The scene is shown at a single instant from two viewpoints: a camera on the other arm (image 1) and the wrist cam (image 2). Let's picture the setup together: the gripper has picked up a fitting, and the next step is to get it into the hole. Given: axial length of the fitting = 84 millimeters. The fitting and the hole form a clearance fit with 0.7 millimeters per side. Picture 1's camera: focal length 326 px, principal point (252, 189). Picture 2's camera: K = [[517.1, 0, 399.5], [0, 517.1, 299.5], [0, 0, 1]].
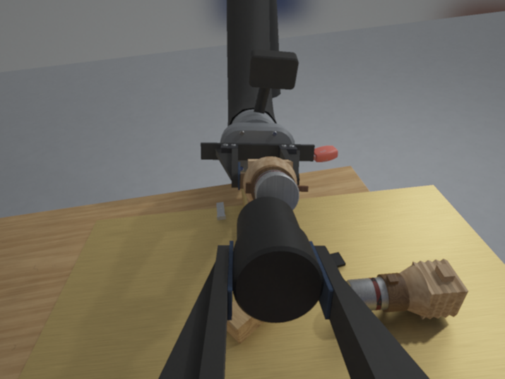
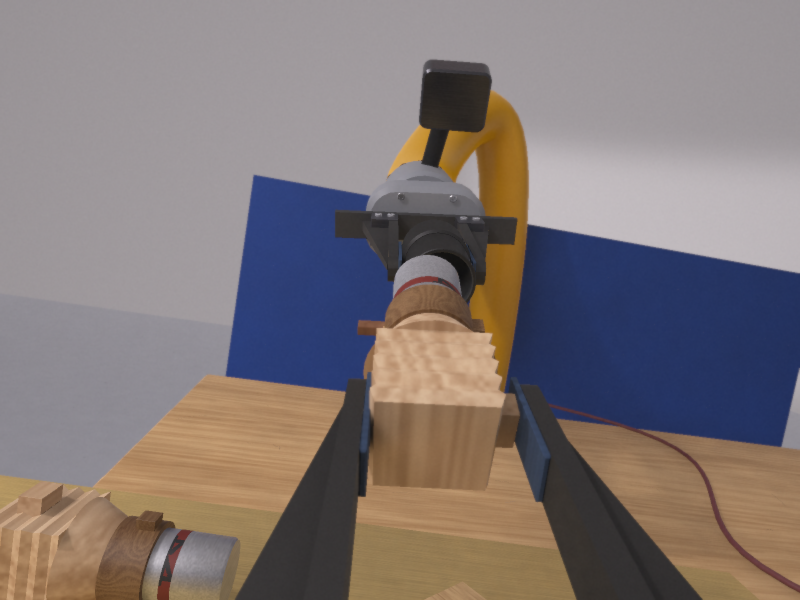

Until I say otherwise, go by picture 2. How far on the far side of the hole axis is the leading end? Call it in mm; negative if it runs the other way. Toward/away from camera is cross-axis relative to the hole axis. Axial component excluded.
-8.8
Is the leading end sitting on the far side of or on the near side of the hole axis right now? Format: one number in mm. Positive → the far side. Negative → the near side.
-8.8
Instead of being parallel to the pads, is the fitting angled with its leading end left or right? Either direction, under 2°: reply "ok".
ok
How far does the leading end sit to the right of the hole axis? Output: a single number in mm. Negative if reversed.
-5.9
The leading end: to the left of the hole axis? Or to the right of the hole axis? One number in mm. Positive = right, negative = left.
-5.9
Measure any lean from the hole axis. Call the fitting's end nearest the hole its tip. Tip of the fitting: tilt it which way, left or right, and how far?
4.2° to the left
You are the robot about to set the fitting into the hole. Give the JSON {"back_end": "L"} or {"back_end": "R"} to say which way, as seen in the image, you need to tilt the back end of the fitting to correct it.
{"back_end": "R"}
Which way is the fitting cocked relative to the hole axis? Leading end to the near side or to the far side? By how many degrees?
Near side, 10.7°
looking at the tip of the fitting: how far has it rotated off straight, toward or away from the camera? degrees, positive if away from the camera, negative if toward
-10.7°
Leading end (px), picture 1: (277, 196)
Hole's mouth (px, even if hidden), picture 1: (266, 223)
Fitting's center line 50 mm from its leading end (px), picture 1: (270, 184)
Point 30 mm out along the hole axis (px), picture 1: (262, 202)
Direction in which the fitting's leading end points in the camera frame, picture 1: [0.03, 0.15, -0.99]
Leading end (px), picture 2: (426, 282)
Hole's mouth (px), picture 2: (441, 282)
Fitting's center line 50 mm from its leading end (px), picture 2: (429, 364)
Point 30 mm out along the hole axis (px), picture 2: (447, 307)
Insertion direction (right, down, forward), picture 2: [-0.01, -0.35, 0.94]
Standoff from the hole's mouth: 21.9 mm
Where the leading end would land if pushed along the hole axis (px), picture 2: (423, 266)
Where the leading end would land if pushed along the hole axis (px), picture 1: (282, 211)
